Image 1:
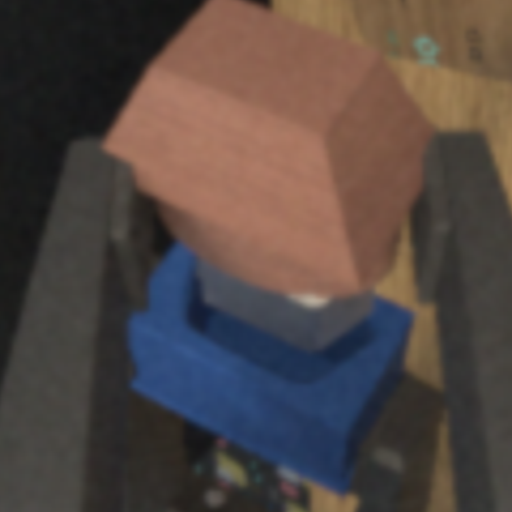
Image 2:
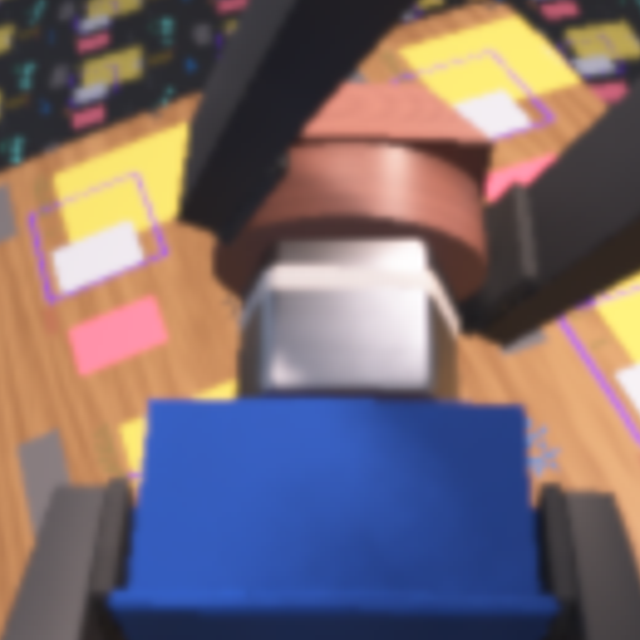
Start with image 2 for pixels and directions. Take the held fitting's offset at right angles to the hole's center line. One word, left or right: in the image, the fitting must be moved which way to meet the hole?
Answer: left
